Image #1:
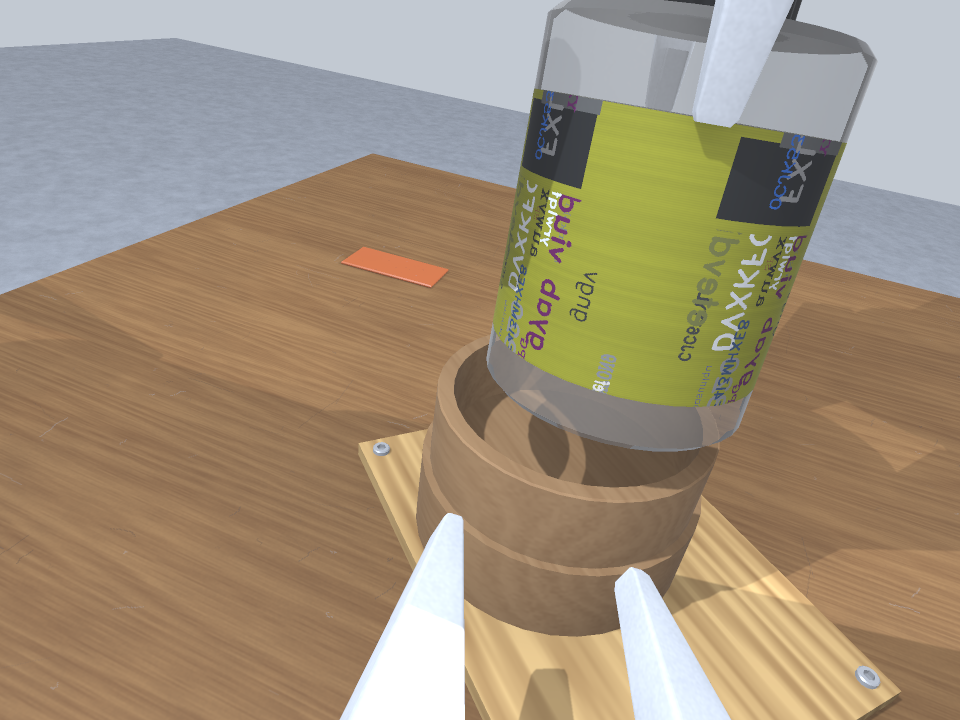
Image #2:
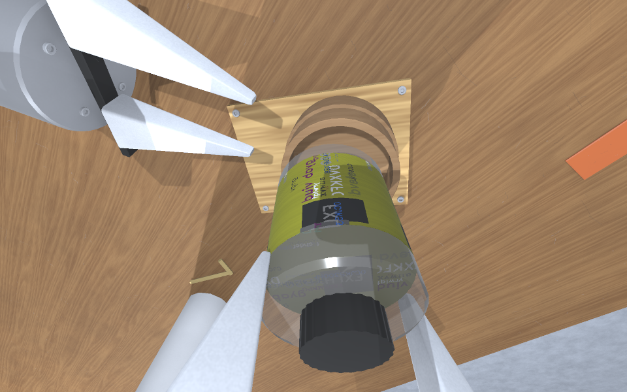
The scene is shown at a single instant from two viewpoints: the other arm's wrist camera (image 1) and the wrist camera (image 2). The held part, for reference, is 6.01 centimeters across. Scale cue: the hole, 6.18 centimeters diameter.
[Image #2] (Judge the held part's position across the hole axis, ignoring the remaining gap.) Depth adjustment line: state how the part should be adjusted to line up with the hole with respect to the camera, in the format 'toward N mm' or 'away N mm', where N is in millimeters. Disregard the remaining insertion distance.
toward 4.9 mm
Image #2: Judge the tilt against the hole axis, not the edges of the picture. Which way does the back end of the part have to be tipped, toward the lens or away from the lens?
Toward the lens
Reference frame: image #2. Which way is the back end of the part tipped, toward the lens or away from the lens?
Away from the lens
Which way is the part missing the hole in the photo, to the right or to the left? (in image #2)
It's missing it to the left.
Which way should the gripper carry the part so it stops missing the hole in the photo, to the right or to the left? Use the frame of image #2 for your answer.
It should carry it to the right.
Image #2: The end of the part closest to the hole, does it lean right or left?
It leans left.
